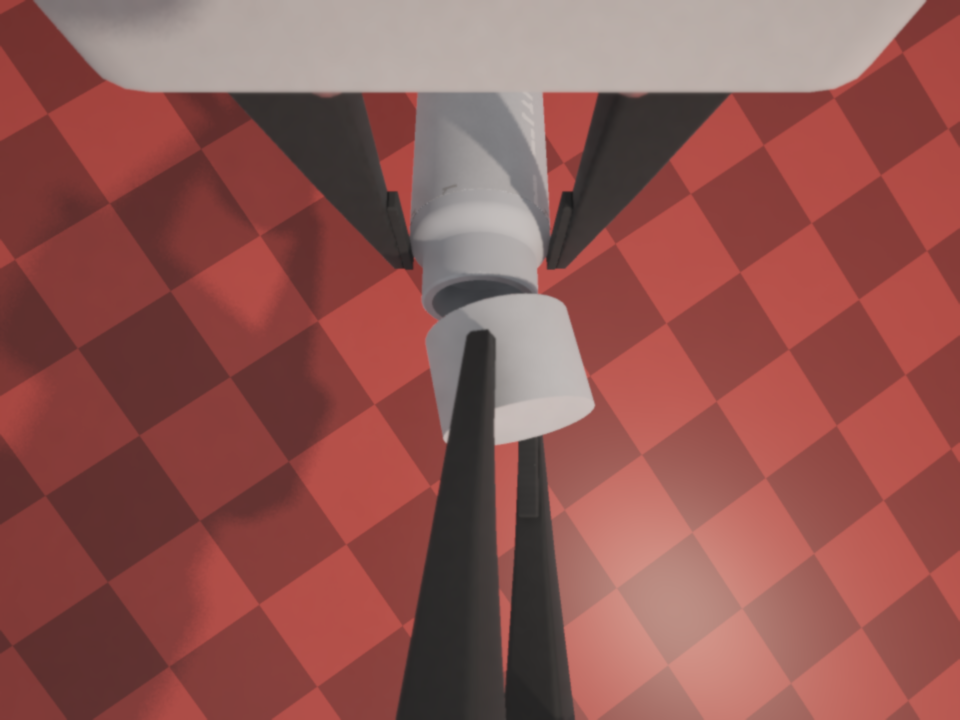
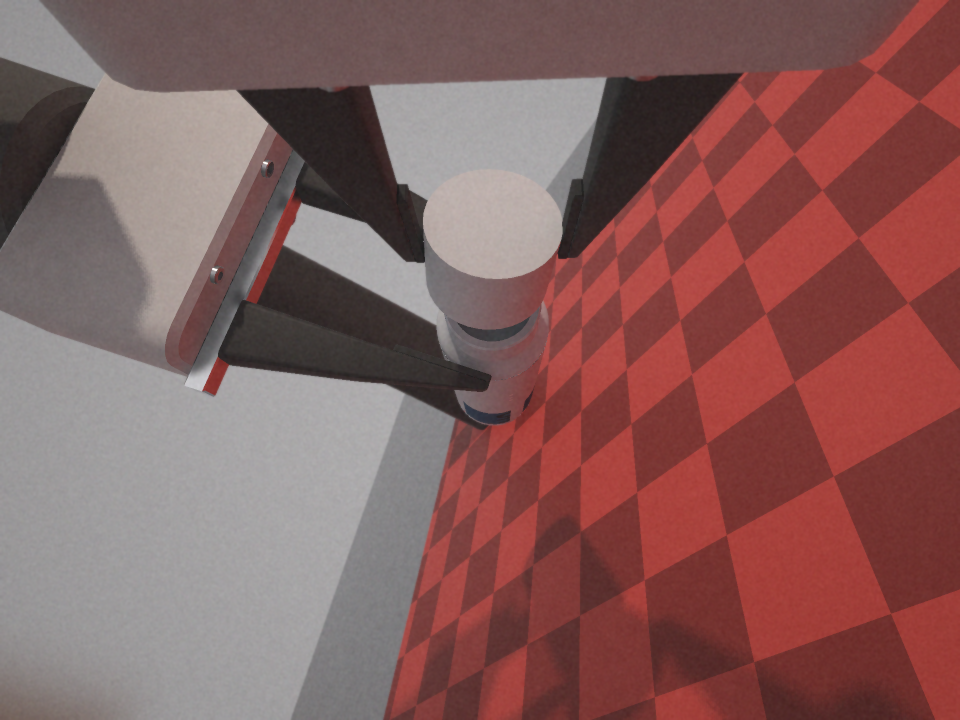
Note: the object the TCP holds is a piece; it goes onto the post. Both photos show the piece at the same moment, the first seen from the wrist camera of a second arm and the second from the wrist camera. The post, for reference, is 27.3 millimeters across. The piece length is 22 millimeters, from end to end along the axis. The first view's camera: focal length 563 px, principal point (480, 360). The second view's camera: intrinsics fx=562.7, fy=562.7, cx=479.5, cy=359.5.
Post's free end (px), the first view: (479, 304)
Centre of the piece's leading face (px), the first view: (496, 329)
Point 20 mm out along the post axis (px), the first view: (479, 384)
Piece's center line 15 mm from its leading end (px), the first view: (511, 391)
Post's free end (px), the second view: (492, 303)
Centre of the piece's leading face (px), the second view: (486, 277)
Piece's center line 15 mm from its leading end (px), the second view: (491, 241)
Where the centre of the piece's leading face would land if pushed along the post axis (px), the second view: (487, 288)
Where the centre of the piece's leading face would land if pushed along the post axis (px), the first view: (496, 299)
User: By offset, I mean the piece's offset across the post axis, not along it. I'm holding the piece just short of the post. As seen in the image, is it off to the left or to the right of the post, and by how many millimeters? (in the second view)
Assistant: To the left, 1.2 mm
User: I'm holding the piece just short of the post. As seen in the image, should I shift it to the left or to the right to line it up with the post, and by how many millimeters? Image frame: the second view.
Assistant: To the right, 1.2 mm
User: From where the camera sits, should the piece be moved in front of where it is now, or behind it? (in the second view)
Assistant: in front
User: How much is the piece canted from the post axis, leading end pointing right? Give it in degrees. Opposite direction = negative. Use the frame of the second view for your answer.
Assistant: -5.0
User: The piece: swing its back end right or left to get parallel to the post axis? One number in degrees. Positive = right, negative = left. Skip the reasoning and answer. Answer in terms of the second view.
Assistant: -5.0
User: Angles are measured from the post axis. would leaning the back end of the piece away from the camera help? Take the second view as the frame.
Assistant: no
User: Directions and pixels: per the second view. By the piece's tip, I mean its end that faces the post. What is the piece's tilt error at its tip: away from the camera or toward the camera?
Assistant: The tip is off by 10.7° toward the camera.
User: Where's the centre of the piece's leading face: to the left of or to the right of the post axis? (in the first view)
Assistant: Right
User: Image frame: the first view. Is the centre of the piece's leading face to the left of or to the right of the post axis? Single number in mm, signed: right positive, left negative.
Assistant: 3.7
